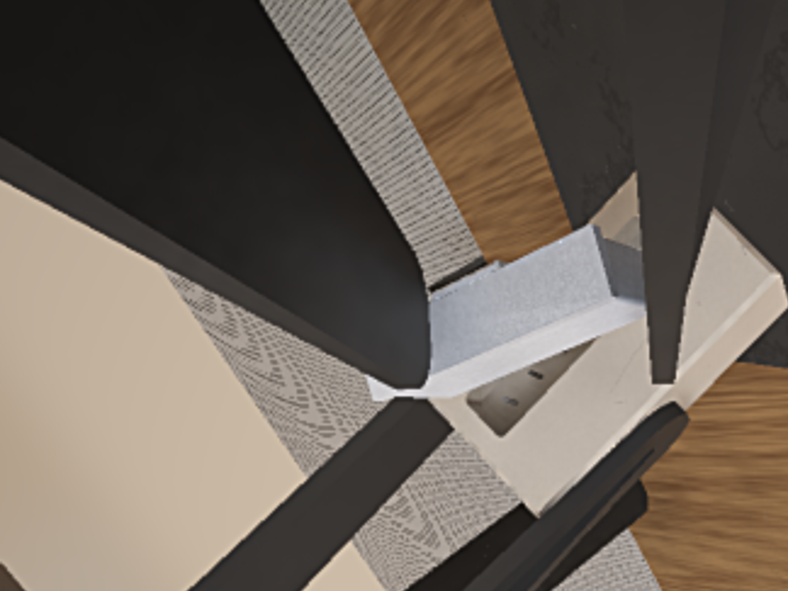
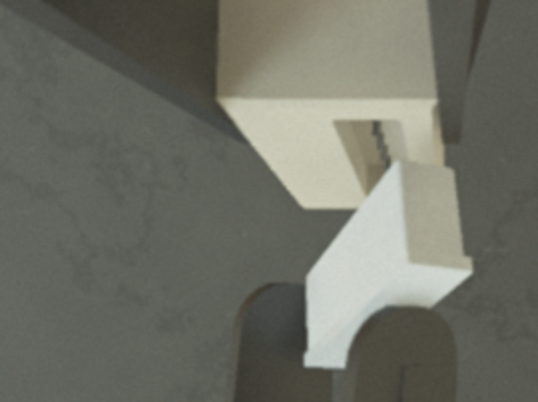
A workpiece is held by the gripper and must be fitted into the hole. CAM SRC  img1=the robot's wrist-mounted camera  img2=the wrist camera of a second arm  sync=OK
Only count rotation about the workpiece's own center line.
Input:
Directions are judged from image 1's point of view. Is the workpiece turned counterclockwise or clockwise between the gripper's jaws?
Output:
counterclockwise
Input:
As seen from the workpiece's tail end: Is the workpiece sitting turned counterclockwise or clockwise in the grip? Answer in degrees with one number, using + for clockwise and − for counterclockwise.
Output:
-16
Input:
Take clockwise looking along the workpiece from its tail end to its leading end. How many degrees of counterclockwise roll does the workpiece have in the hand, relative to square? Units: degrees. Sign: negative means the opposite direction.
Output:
16
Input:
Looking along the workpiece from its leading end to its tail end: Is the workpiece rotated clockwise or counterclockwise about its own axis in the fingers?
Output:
clockwise
